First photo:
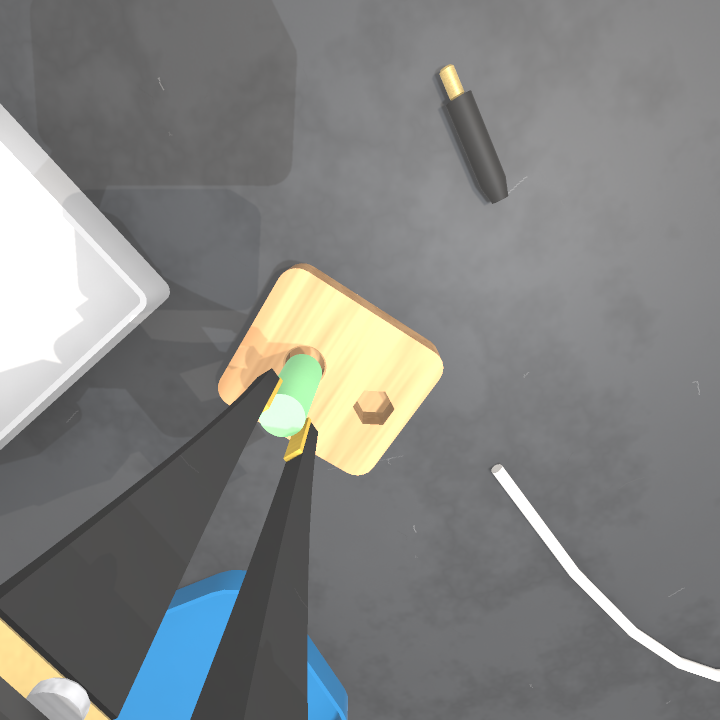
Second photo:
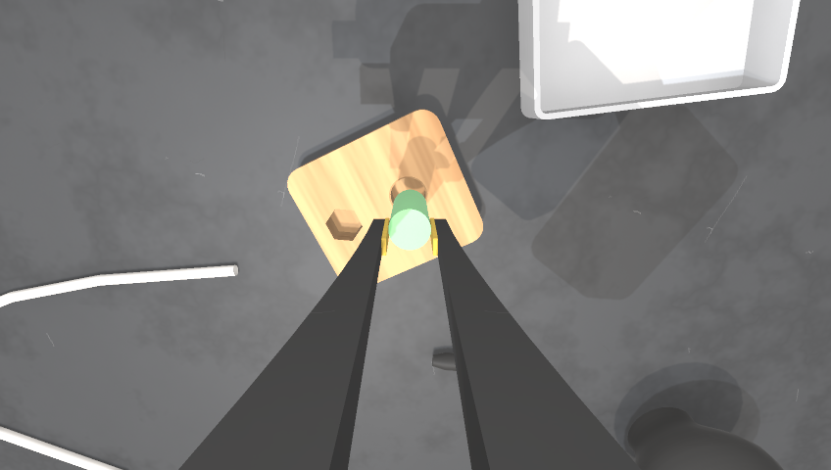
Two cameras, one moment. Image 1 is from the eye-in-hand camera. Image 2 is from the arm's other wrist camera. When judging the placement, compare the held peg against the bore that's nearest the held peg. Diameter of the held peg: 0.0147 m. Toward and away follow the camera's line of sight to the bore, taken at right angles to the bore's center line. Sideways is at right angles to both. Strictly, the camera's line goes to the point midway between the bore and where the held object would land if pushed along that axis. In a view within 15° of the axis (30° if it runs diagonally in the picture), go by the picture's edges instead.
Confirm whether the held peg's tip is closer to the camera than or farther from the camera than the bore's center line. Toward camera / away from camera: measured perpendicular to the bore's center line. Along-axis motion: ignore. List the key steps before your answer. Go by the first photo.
The first photo: tip at (303, 372), bore at (304, 366)
The second photo: tip at (410, 206), bore at (408, 195)
Let g be the gap along the axis, d the offset away from the first photo's camera, and s the offset to the right in the first photo
s ≈ 0.4 mm
In the first photo it looks 2.3 mm out along the axis: 0.36 g + 0.93 d = 2.3
In the second photo it looks 4.6 mm out along the axis: 0.23 g - 0.8 d + 0.55 s = 4.6
Solving: g = 11.8 mm, d = -2.1 mm
Final answer: closer
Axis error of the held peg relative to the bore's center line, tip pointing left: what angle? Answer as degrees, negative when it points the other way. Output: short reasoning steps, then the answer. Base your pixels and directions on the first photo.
Tip at (303, 372)
30 mm back along its center line: (286, 405)
If it were straight, that would be at (289, 403)
The difference has a component of 1.5 px left
At about 3.11 px/mm, that's 1.5 / 3.11 = 0.5 mm
Its back end leans asin(0.5 / 30) = 1° that way, so its tip points right
Final answer: -1
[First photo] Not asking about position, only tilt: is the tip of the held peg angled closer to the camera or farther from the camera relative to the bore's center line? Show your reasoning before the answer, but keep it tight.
If it were straight, the held peg would be seen about 22° from end-on
It's seen about 24° from end-on
Its back end leans 24 - 22 = 2° farther from the camera, so its tip points closer to the camera
Final answer: closer
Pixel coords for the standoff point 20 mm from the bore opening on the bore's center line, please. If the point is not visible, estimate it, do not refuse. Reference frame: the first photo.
(296, 384)
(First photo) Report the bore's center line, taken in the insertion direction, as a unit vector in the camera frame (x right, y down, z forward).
[0.03, -0.32, 0.95]
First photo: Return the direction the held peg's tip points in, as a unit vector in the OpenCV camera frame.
[0.06, -0.34, 0.94]
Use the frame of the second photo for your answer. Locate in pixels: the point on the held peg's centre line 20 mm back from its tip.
(409, 217)
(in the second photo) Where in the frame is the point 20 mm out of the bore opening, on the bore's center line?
(408, 206)
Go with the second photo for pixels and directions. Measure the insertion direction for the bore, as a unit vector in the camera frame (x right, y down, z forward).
[0.00, -0.32, 0.95]
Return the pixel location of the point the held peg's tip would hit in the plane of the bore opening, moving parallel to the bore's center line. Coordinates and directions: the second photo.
(410, 199)
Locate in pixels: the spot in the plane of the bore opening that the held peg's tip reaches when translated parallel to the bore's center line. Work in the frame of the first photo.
(307, 362)
